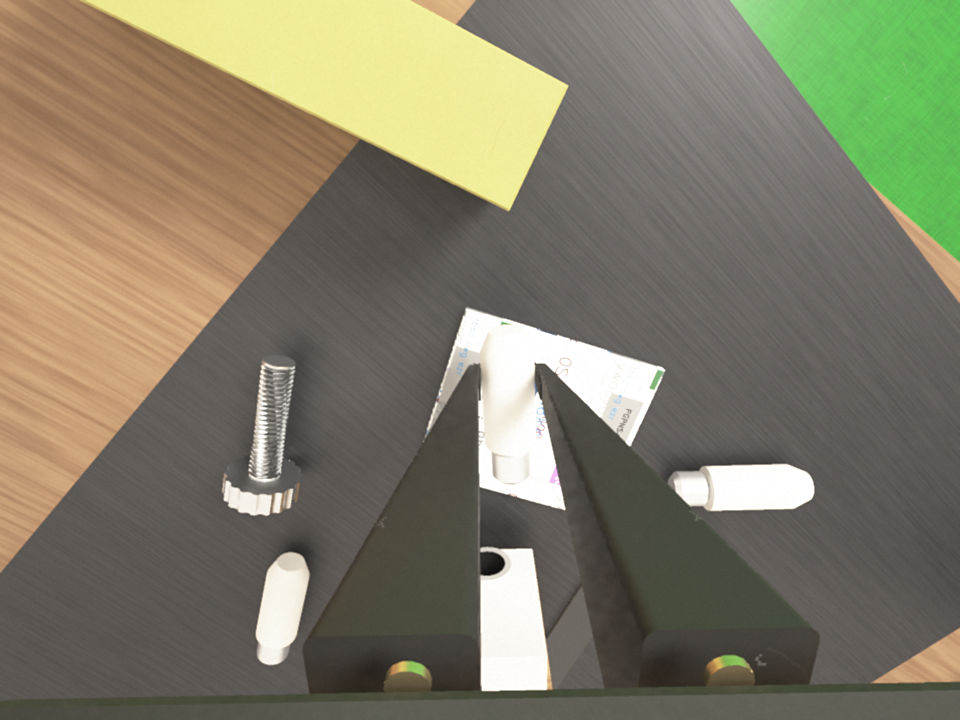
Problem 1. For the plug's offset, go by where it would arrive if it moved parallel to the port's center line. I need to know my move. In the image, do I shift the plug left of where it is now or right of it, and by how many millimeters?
Left of it, 10 mm
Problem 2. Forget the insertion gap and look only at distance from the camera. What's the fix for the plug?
Move it away from the camera.
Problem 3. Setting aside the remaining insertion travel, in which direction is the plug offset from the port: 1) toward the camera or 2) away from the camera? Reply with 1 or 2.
1
